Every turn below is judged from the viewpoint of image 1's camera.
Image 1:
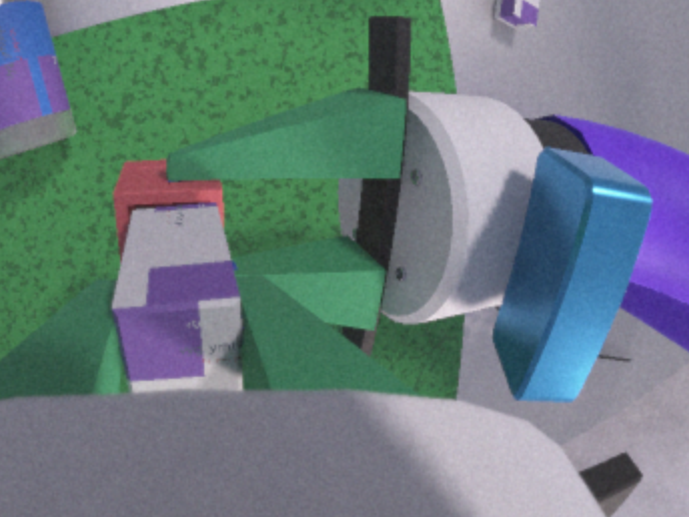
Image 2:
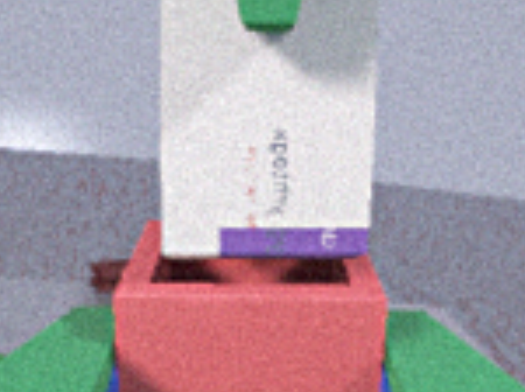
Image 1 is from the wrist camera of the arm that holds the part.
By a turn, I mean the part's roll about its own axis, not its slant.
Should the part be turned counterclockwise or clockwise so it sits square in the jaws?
Clockwise
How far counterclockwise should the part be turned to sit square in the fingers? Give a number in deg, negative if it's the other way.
-4
